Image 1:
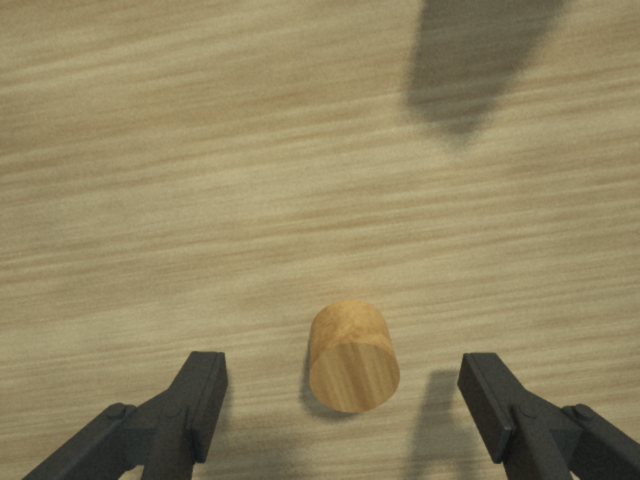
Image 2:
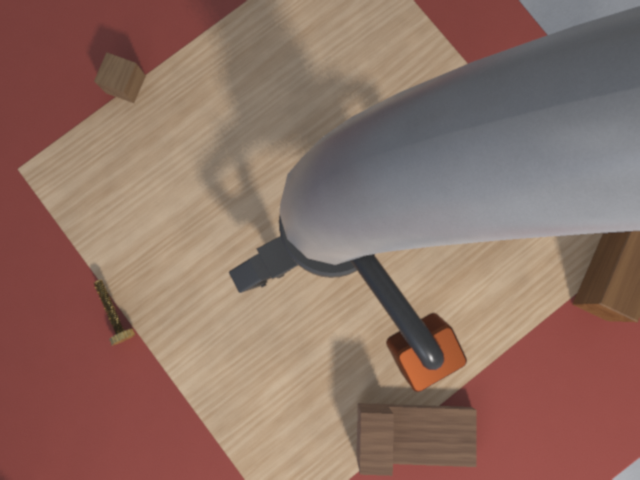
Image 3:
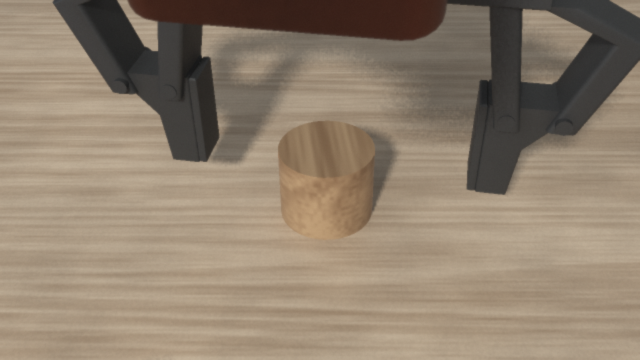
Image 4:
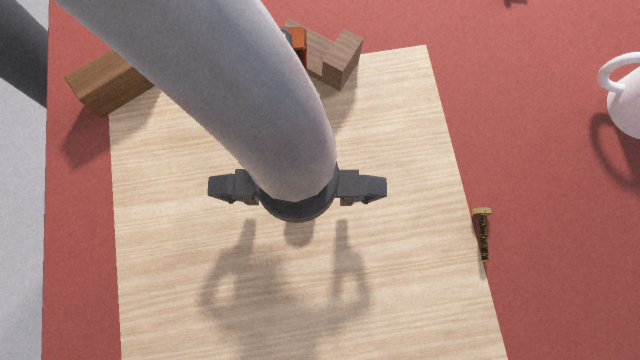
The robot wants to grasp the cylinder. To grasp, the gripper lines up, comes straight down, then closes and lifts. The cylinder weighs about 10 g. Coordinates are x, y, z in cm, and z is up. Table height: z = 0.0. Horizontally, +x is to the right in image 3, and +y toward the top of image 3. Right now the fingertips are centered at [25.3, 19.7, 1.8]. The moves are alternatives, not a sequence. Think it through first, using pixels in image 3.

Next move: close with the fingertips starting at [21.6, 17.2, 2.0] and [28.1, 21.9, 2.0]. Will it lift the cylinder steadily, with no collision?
Open fingertips: [209, 213] and [420, 120]
Their height above the table: 2.0 cm
Way in: clear.
The fingers overlap it by 0.5 cm from their tips.
Width at the pads: 2.9 cm
Once gripped, the pads press on it head-on.
Weight: about 10 g
Center of mass: [326, 179], 0.0 cm horizontally from the middle of where it's gripped
The pads can hold that.
Answer: Yes.

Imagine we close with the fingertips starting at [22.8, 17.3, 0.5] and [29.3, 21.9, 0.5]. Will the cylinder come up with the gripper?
Open fingertips: [255, 247] and [451, 153]
Their height above the table: 0.5 cm
Way in: clear.
The fingers overlap it by 1.9 cm from their tips.
Width at the pads: 2.9 cm
Once gripped, the pads press on it about 5° from head-on.
Weight: about 10 g
Center of mass: [326, 179], 0.7 cm horizontally from the middle of where it's gripped
The pads can hold that.
Answer: Yes.
